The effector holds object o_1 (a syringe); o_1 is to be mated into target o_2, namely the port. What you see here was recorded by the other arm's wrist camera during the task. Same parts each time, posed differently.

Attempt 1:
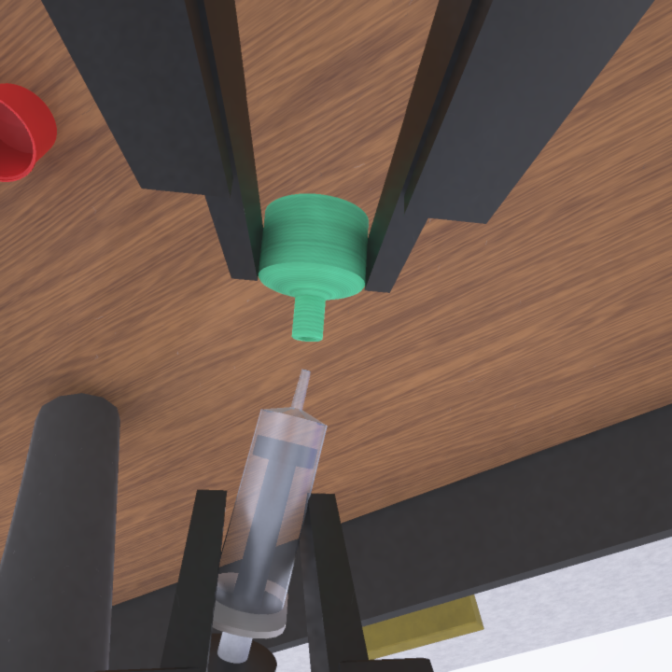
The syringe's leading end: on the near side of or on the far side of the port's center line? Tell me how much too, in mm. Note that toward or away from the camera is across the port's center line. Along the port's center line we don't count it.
1.0 mm to the far side
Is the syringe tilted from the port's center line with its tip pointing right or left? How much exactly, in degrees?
10° right
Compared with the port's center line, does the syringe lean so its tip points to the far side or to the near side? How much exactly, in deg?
2° to the far side
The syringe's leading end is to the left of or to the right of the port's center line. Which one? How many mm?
0.6 mm right
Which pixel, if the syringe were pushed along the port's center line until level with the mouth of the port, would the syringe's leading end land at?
[308, 339]

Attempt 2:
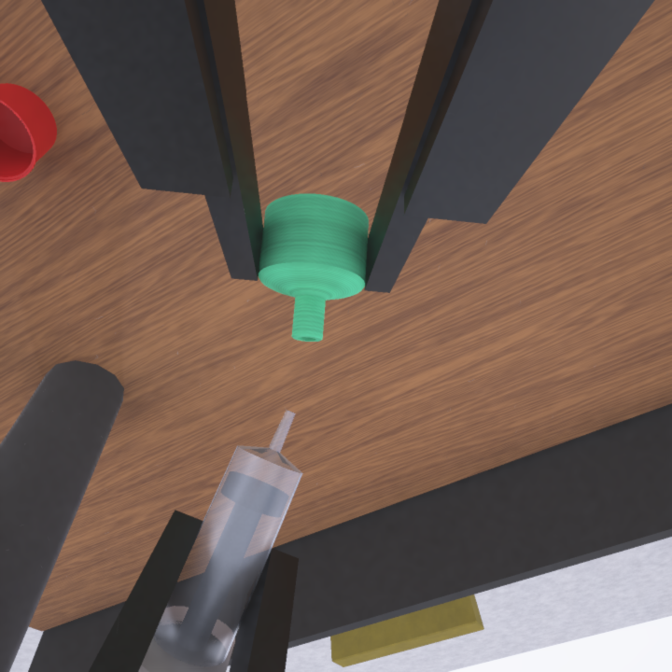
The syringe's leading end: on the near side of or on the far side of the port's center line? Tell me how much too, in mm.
1.5 mm to the near side
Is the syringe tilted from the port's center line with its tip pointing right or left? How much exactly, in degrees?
19° right
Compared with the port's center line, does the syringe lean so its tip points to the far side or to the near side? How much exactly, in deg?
1° to the far side
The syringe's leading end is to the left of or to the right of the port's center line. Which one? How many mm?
3.2 mm left
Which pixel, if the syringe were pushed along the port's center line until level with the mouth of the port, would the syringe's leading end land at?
[297, 337]

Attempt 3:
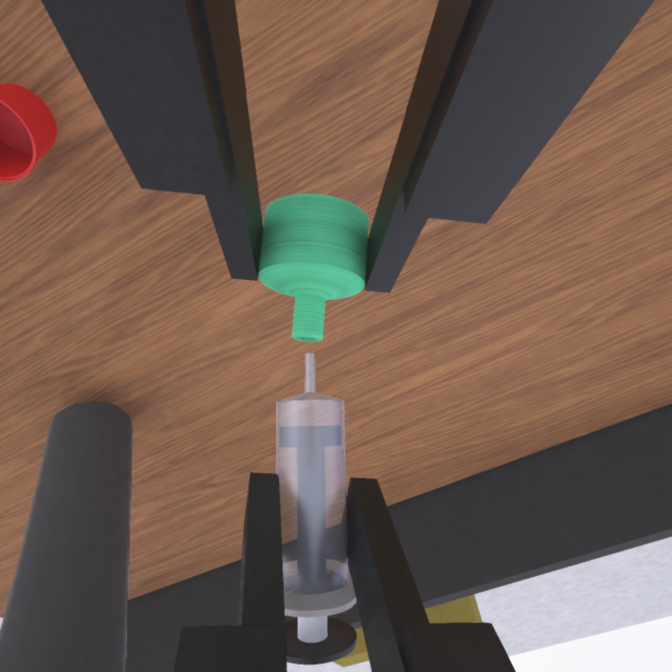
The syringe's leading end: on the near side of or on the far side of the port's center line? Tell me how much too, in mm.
0.2 mm to the far side
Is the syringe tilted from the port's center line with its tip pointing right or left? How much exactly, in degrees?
5° left
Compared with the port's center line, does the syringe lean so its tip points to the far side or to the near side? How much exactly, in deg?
1° to the near side
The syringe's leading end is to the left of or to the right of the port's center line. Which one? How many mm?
1.3 mm right
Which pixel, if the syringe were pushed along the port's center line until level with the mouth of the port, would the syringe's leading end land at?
[310, 339]

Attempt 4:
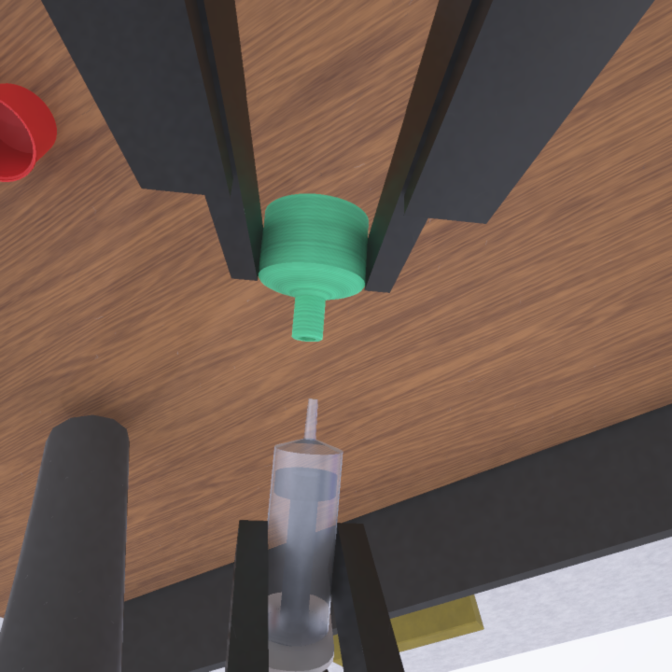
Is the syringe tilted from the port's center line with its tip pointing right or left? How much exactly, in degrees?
1° right
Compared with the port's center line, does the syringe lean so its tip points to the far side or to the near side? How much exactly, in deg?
6° to the near side
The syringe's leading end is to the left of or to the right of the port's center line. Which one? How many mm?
3.6 mm right
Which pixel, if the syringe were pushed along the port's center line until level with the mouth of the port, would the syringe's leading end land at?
[318, 339]

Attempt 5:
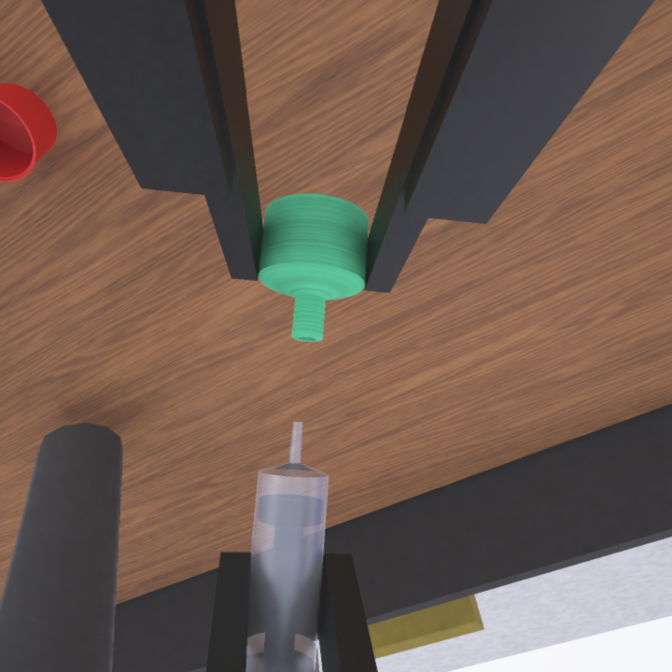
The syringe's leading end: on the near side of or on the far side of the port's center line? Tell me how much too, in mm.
0.1 mm to the near side
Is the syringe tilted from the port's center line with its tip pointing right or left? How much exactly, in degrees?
0°
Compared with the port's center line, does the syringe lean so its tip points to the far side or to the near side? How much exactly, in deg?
0°
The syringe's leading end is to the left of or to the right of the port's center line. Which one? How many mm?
0.6 mm left
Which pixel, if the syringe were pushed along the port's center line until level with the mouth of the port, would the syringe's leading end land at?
[305, 338]

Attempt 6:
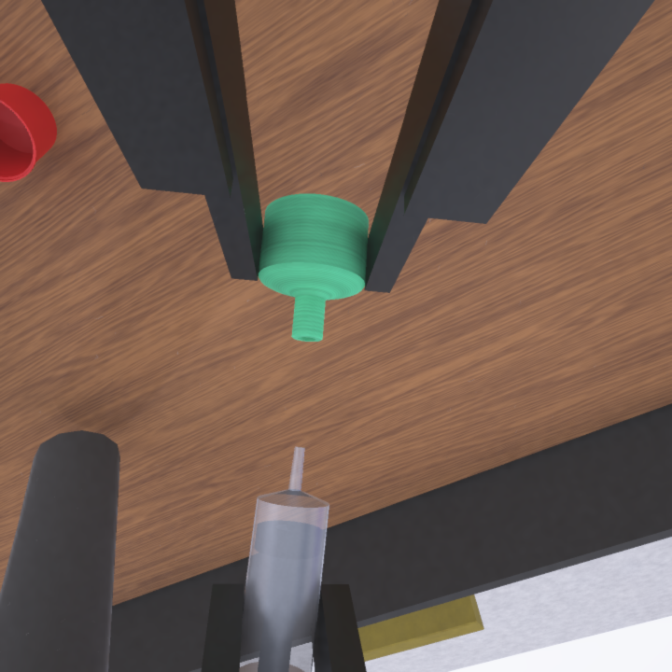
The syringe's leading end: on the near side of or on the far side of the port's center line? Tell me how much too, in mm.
3.0 mm to the near side
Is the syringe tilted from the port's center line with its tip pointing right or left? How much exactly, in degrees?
2° right
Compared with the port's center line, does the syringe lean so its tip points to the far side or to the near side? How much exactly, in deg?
0°
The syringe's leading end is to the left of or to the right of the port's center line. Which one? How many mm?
0.6 mm right
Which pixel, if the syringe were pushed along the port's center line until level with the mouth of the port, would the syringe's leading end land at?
[309, 337]

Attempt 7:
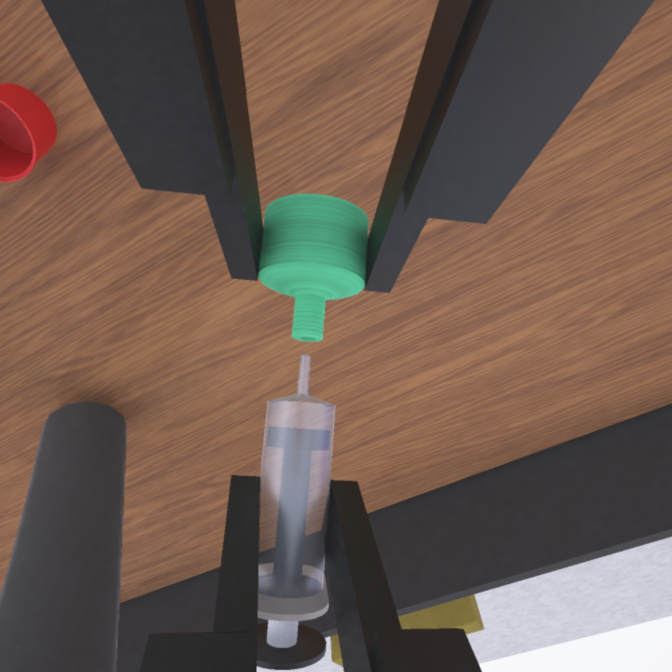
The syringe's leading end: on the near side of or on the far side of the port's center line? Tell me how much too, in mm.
0.0 mm
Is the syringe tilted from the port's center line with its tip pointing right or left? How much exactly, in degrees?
0°
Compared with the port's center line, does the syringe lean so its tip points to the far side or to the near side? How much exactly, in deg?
0°
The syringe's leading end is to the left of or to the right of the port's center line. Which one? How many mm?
0.0 mm
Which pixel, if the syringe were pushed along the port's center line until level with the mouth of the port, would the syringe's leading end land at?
[307, 338]

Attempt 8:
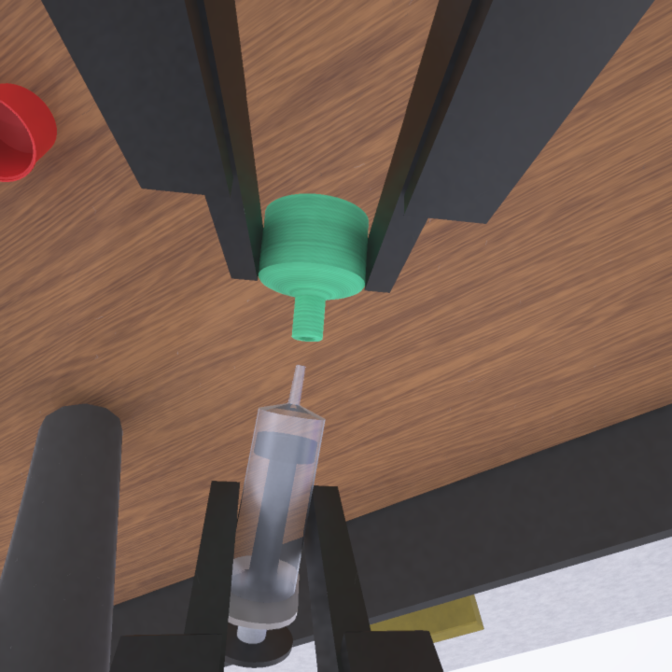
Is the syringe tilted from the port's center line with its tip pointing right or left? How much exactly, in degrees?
6° right
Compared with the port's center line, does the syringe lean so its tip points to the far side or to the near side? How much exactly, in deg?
6° to the near side
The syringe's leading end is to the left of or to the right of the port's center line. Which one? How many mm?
1.2 mm left
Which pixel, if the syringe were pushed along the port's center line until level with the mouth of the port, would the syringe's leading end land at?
[303, 338]
